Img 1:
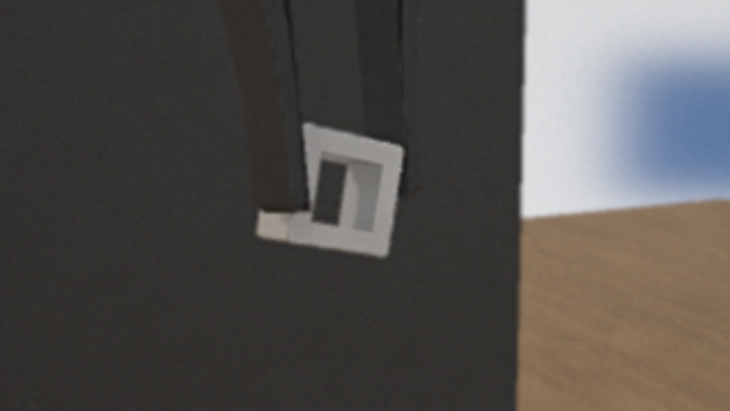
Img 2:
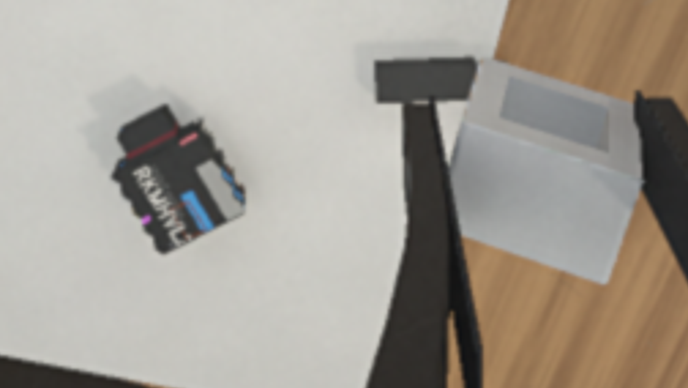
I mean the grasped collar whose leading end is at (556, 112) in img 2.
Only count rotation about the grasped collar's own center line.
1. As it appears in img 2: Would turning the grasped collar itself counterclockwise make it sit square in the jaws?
yes

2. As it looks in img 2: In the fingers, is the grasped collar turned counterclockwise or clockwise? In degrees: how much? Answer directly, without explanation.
14.9° clockwise

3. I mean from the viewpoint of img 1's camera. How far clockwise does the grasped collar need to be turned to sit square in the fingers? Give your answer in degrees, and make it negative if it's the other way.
-14.9

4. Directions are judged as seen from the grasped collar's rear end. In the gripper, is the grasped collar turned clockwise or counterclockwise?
counterclockwise
